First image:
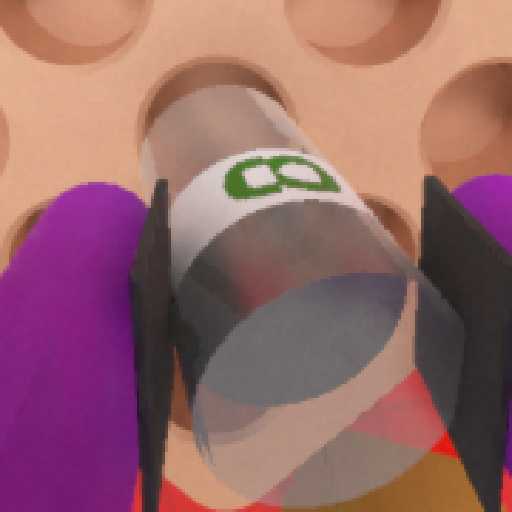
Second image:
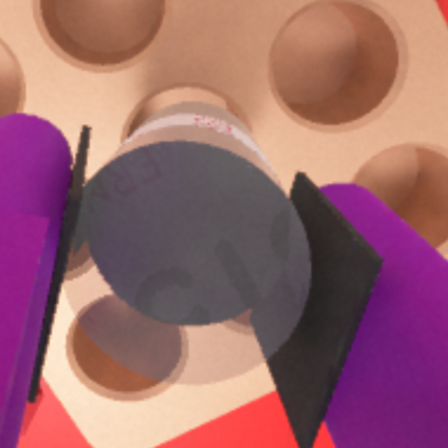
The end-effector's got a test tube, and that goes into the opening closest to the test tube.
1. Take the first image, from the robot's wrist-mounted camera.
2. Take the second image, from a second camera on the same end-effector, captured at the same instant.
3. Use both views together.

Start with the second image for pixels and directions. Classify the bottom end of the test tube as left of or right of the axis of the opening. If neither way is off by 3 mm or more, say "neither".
neither
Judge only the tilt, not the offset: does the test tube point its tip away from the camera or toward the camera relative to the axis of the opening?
Away
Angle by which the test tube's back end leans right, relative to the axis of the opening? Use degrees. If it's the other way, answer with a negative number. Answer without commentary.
-4.8
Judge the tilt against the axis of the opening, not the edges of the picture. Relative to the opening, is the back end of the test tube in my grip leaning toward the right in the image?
No
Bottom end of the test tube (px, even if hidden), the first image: (220, 160)
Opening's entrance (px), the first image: (217, 136)
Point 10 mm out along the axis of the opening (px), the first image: (219, 154)
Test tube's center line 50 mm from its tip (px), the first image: (334, 392)
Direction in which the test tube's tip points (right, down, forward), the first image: [-0.21, -0.35, 0.91]
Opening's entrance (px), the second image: (186, 148)
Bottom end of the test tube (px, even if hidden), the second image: (192, 166)
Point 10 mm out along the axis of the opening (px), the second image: (191, 163)
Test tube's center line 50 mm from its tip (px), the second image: (181, 262)
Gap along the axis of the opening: 12.5 mm
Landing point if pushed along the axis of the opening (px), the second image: (186, 147)
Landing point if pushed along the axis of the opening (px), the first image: (217, 137)
